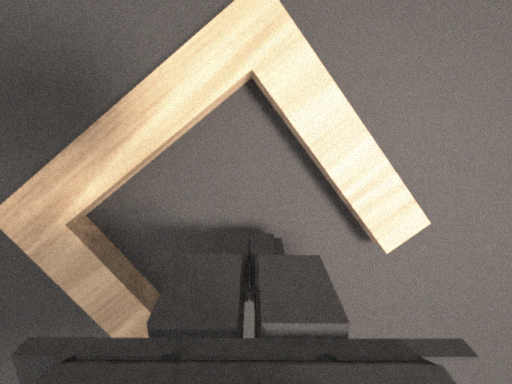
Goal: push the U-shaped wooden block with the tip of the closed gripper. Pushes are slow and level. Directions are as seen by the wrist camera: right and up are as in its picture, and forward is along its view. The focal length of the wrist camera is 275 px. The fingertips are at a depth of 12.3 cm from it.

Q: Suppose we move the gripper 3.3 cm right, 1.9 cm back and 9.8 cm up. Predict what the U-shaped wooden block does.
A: It slides, and turns counterclockwise by about 25° (seen from above).
